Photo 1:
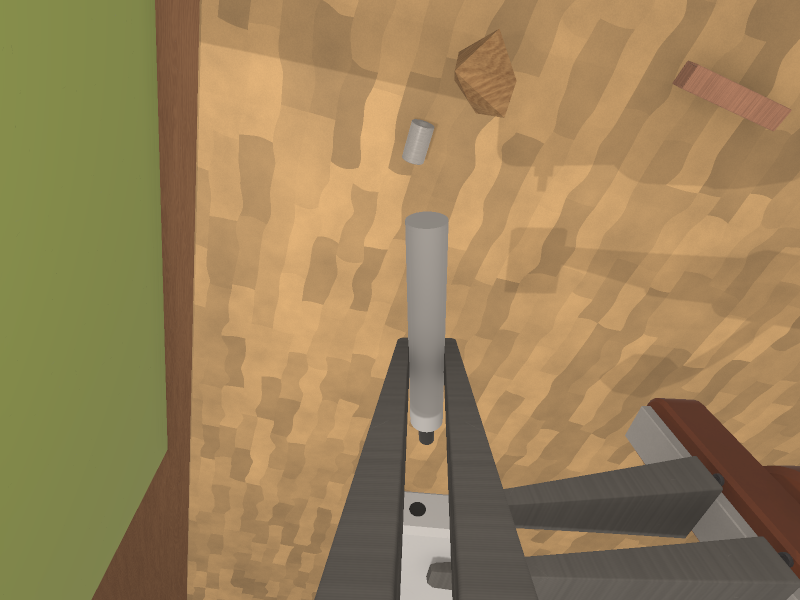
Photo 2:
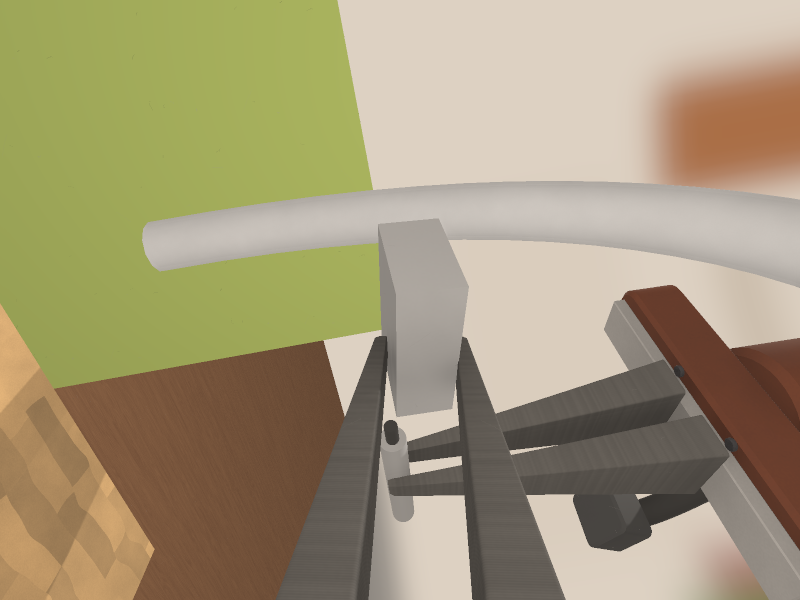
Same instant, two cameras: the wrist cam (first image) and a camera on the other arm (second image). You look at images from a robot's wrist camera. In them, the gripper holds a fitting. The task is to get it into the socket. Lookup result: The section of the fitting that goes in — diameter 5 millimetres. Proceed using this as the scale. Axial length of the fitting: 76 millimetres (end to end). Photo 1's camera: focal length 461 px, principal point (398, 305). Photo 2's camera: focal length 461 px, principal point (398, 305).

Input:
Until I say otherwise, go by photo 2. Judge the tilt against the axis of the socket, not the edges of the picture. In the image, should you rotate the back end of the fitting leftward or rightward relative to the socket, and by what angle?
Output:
Leftward, 4°
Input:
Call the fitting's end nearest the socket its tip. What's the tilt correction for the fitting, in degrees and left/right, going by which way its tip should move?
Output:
4° right
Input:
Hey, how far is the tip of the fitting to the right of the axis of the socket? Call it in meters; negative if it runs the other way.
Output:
-0.008
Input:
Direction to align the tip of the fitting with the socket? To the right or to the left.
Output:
right
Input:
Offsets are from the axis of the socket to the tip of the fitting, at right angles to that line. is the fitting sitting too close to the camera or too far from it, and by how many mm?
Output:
too close to the camera, 3 mm
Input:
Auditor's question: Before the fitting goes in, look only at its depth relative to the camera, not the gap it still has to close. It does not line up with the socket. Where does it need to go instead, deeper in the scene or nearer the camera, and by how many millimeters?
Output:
Deeper in the scene, 3 mm
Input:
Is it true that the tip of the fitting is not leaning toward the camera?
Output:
No
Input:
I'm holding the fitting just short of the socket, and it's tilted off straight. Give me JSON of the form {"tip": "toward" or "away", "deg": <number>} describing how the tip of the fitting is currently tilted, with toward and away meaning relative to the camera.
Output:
{"tip": "toward", "deg": 3}
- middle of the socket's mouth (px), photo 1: (417, 509)
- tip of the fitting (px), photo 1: (426, 439)
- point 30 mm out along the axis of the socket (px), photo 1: (420, 444)
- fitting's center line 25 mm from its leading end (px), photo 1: (426, 382)
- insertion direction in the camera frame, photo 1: [-0.01, 0.87, 0.49]
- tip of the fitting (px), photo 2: (390, 425)
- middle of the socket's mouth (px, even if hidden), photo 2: (413, 374)
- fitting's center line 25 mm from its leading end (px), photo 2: (395, 459)
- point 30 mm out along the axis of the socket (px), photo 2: (411, 427)
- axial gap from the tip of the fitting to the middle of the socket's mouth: 0.024 m
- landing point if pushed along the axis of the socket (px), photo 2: (389, 382)
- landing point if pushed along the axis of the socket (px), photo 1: (423, 489)
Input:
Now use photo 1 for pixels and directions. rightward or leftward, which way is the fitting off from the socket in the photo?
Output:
rightward
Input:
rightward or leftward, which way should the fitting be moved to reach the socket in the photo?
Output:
leftward
